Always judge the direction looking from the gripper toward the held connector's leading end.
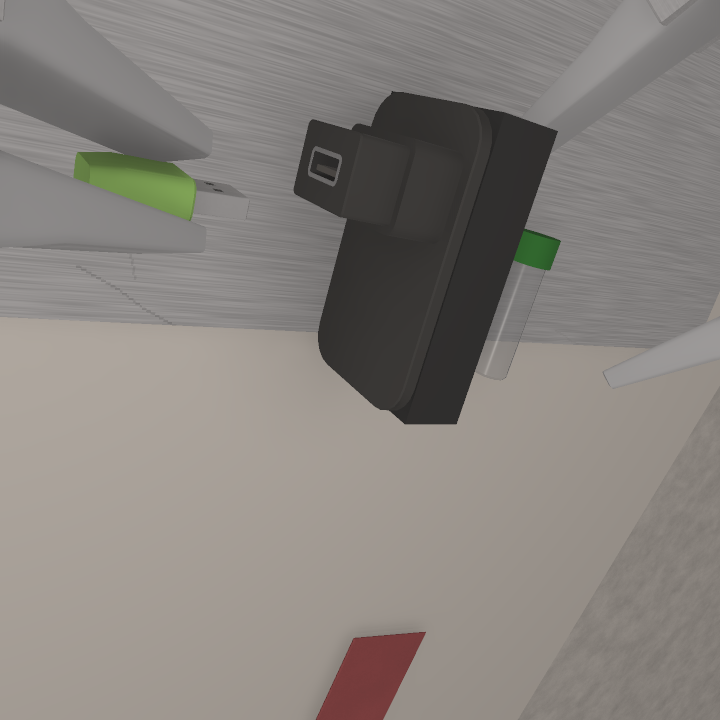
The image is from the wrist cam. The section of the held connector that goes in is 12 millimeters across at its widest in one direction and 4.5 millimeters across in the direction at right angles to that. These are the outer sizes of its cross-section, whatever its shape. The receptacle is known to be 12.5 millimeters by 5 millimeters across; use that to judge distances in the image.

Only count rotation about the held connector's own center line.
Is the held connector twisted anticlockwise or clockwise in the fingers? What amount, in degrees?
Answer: Clockwise, 24.5°
